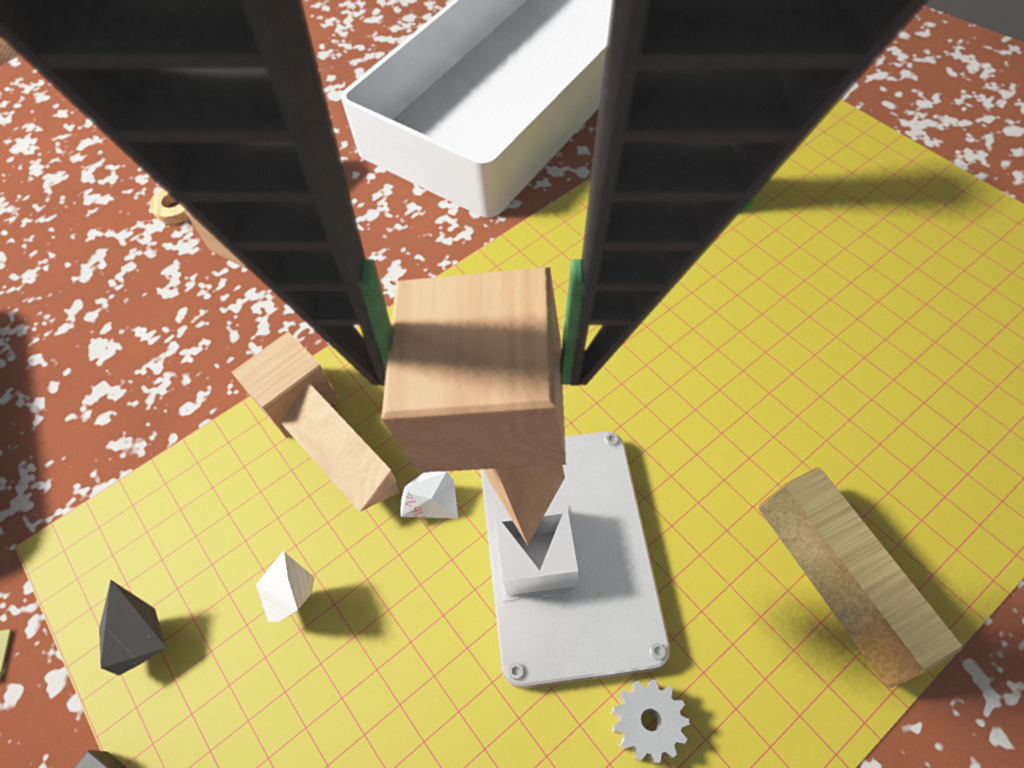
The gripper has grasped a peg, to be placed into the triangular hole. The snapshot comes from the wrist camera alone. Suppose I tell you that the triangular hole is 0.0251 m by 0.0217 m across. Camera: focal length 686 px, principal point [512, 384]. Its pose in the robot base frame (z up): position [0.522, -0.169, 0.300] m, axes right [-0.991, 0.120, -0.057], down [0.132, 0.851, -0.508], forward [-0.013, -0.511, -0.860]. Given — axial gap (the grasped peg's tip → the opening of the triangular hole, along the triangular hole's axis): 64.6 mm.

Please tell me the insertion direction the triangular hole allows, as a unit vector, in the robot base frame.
[0.00, 0.00, -1.00]
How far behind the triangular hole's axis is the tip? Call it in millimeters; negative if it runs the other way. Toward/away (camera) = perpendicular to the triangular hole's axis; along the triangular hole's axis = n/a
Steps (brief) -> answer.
Tip at [527, 501], triangular hole at [534, 534]
Gap along the axis ≈ 64.6 mm
Pushed straight in, it lands at [533, 561]
Its miss has a component of 26.2 px toward the viewer
Scale that way ≈ 2.49 px/mm
Offset = 26.2 / 2.49 = 10.5 mm
So: -10.5
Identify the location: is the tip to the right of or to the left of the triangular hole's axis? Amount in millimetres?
left, 1.4 mm
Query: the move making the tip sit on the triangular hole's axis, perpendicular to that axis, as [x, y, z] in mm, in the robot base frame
[-1.9, -10.4, 0.0]
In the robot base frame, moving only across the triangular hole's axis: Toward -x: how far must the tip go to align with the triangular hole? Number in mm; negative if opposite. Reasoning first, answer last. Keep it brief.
Move to the right ≈ 1.4 mm, along [-1.00, 0.04, 0.00]
Move away from the viewer ≈ 10.5 mm, along [-0.04, -1.00, 0.00]
x: 1.4 × -1.0 + 10.5 × -0.04 = -1.8 mm
So: 1.8
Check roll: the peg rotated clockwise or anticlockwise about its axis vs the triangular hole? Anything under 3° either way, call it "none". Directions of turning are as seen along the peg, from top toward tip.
clockwise
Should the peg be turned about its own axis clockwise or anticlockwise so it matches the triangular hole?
anticlockwise
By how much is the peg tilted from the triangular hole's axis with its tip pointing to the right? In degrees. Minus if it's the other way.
5
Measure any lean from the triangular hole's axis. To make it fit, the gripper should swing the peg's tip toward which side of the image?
Left
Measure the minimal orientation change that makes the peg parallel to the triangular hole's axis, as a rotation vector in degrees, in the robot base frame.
[0, -5, 0]
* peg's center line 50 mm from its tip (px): [502, 431]
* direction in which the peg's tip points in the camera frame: [0.14, 0.49, 0.86]
